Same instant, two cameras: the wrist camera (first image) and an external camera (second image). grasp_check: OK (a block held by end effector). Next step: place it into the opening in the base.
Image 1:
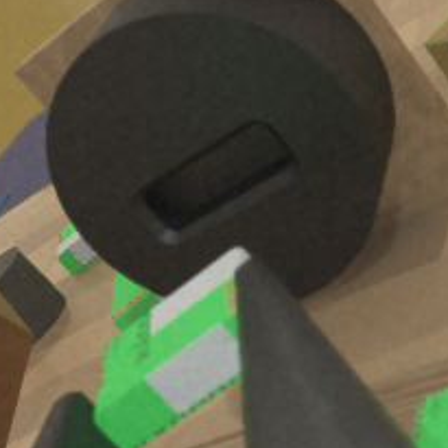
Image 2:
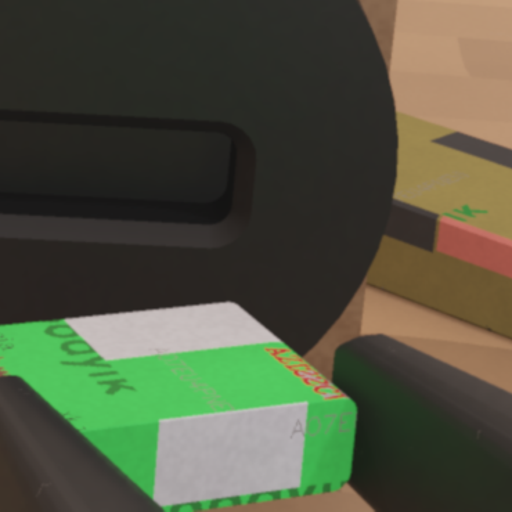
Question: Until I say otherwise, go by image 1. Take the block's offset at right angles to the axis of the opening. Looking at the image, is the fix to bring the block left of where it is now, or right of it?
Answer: The fix is to bring it left.
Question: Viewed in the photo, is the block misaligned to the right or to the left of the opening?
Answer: Right
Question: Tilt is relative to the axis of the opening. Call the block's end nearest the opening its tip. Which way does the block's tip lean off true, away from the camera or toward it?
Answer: Away
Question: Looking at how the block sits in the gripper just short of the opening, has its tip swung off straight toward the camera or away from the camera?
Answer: Its tip has swung 19° away from the camera.
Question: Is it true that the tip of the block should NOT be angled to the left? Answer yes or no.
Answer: yes
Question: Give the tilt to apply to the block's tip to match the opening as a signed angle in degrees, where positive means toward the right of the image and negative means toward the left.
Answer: +10°
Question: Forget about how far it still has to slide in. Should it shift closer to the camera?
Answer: Yes
